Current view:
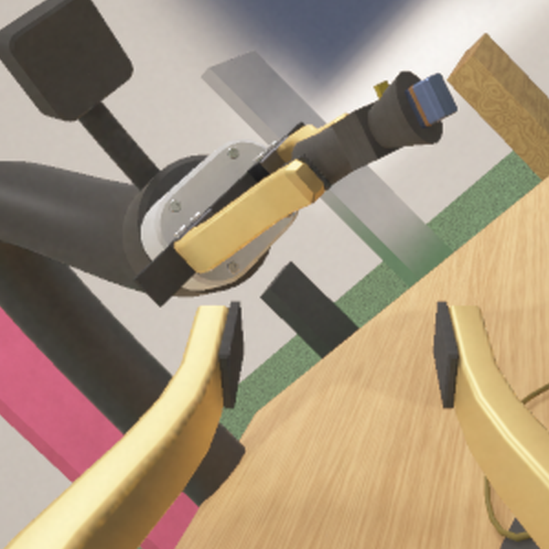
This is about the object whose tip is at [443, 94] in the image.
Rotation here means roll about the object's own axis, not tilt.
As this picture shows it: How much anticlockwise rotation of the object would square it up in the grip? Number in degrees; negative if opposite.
+17
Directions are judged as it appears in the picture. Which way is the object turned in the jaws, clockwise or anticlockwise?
clockwise
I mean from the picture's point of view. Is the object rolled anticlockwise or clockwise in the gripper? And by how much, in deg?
17° clockwise
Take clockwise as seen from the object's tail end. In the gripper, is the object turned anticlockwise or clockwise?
anticlockwise
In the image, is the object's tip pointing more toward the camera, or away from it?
toward
